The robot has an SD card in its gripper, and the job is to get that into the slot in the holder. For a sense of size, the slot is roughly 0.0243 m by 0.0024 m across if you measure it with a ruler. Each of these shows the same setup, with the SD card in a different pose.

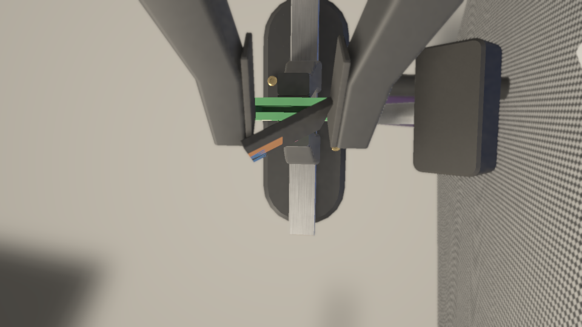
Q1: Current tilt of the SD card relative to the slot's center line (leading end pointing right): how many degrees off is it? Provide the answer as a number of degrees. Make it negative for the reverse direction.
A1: -7.9
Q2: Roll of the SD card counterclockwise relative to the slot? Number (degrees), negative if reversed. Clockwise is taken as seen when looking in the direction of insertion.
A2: 28.2
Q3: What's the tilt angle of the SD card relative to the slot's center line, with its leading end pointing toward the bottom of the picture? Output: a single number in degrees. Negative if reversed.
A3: 12.2
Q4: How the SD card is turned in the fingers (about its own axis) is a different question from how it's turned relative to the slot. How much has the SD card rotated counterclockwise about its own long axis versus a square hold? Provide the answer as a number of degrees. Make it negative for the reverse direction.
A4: 28.2
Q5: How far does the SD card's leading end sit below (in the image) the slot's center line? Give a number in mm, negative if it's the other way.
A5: 11.3
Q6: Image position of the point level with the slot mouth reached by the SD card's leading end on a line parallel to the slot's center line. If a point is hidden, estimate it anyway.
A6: (289, 141)
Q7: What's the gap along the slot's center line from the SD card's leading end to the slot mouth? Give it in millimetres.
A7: Unclear when looking along the axis: probably 1 to 15 mm. A look from the side would settle it.

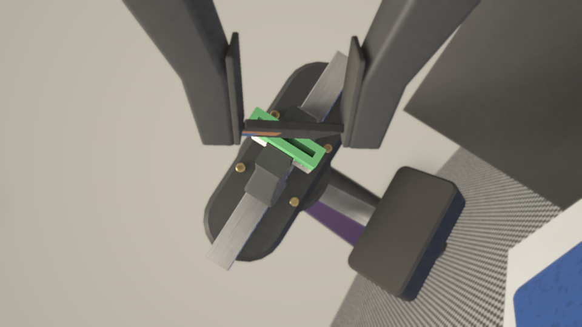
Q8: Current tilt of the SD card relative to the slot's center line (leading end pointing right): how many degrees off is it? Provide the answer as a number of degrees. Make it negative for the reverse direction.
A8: -8.6
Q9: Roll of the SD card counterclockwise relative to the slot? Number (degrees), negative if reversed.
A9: 31.1
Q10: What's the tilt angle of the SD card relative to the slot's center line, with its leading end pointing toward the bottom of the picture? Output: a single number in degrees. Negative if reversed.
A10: -6.5
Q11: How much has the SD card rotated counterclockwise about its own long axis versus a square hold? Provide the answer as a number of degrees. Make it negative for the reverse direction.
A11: -0.5
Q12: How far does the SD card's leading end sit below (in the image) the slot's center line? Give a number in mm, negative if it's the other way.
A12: 1.3
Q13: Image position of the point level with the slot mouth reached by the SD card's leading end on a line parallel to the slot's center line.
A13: (277, 140)
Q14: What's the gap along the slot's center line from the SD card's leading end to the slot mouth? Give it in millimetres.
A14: Unclear when looking along the axis: probably 3 to 17 mm. A look from the side would settle it.

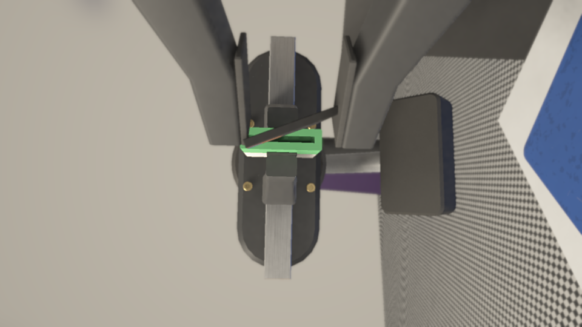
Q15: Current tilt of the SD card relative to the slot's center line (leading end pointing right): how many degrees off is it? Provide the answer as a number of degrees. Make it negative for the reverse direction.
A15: -3.3
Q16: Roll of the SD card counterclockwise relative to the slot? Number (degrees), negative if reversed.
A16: 21.7
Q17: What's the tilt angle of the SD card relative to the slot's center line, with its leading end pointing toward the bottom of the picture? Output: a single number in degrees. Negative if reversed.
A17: -6.2
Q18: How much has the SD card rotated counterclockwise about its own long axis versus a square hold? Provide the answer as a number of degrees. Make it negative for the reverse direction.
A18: 21.4
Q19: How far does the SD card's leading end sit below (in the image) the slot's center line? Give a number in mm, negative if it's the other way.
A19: 0.1
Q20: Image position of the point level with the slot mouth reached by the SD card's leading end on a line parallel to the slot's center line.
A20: (281, 139)
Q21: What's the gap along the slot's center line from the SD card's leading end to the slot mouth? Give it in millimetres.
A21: Unclear when looking along the axis: probably 5 to 19 mm. A look from the side would settle it.

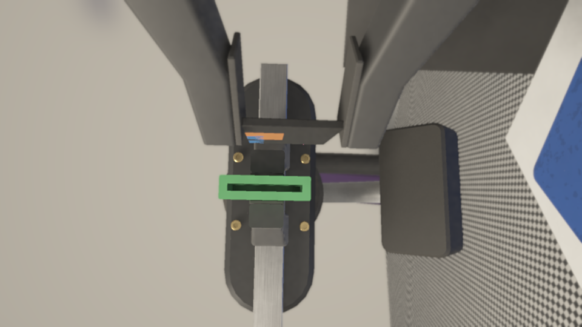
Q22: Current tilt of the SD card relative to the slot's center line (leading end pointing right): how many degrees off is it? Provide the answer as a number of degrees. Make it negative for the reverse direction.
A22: -1.7
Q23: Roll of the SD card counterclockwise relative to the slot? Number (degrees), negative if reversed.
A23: 0.0
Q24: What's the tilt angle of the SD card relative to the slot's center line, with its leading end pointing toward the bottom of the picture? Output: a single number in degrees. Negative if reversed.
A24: -1.9
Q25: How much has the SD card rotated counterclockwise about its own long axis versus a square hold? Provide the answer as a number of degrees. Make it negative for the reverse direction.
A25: 0.0
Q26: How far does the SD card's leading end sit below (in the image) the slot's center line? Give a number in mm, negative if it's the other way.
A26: -15.3
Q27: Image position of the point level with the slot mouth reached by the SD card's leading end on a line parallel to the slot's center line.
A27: (286, 141)
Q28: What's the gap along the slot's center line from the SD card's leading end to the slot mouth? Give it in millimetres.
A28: Unclear when looking along the axis: probably 0 to 5 mm. A look from the side would settle it.

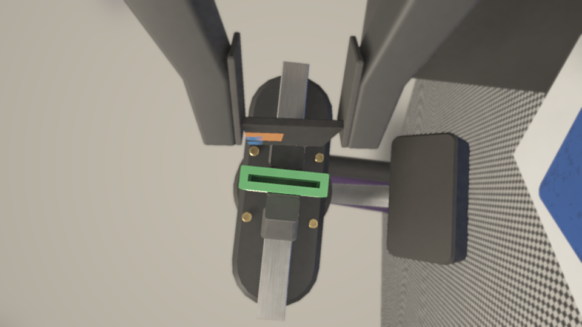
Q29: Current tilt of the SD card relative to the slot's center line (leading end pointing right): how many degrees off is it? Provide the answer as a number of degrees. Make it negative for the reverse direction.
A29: -2.6
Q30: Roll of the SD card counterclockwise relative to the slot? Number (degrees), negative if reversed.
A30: 4.5
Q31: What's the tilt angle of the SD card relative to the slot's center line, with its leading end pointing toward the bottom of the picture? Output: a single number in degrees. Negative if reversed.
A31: -0.5
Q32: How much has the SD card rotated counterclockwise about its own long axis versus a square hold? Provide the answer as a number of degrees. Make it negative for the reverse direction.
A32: 0.0
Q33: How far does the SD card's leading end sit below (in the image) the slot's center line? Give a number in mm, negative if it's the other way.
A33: -12.4
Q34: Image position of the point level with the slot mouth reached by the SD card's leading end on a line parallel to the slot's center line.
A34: (285, 144)
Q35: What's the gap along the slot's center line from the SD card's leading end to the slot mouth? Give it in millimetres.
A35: Unclear when looking along the axis: probably 0 to 9 mm. A look from the side would settle it.

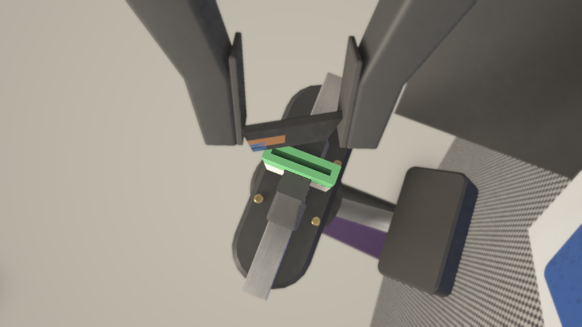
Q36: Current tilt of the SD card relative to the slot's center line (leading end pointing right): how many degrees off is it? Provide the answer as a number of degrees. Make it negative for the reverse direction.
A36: -1.5
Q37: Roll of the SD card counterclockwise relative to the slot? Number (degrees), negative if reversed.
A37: 30.6
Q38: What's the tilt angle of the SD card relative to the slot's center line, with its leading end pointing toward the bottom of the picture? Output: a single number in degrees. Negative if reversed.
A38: -3.8
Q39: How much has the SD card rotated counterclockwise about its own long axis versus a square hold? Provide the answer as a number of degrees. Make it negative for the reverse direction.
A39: 10.4
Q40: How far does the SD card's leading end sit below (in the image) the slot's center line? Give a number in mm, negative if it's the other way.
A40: -2.5
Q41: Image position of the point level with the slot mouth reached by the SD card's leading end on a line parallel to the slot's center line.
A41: (289, 155)
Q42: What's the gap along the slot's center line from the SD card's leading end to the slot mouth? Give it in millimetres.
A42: Unclear when looking along the axis: probably 11 to 26 mm. A look from the side would settle it.

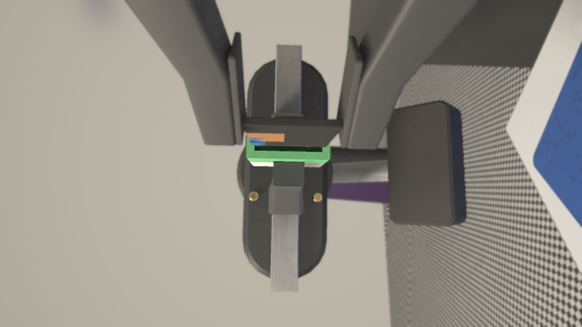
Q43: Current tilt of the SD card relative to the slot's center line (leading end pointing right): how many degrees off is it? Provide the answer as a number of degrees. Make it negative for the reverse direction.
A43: 0.0
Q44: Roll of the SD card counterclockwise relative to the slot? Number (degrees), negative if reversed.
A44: 0.0
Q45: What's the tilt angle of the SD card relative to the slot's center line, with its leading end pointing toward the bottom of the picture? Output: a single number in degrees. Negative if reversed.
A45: 0.0
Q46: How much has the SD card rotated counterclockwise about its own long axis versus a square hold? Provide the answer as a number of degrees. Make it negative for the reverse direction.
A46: 0.0
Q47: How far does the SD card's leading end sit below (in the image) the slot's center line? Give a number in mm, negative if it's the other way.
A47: 0.0
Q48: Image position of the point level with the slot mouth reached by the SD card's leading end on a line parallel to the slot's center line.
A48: (288, 148)
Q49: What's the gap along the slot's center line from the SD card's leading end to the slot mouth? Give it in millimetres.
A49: Unclear when looking along the axis: probably 2 to 16 mm. A look from the side would settle it.
